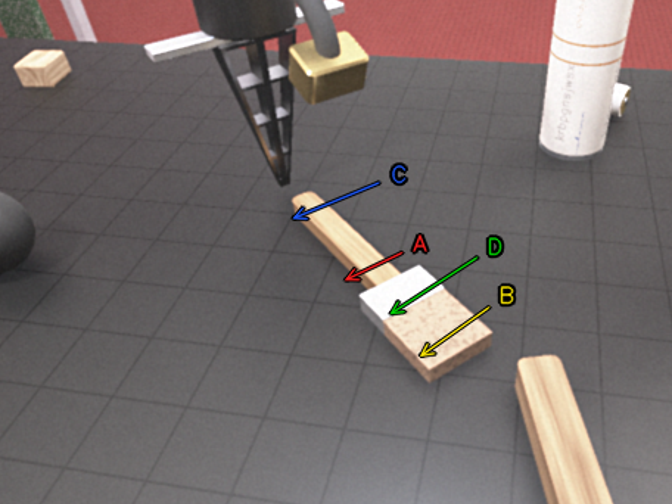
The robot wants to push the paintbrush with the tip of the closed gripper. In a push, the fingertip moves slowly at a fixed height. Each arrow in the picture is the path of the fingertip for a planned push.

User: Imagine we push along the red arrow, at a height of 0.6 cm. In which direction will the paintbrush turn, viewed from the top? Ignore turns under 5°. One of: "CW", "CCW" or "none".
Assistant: CCW
